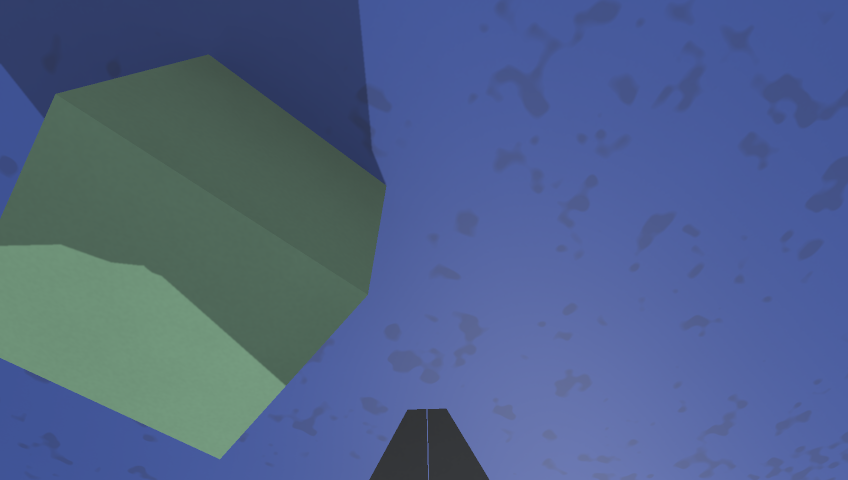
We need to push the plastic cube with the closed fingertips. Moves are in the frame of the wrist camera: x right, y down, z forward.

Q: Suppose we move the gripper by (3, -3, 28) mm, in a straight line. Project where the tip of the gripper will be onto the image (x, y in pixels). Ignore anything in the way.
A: (436, 366)

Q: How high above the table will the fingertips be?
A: 11 mm

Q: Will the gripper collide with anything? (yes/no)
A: no
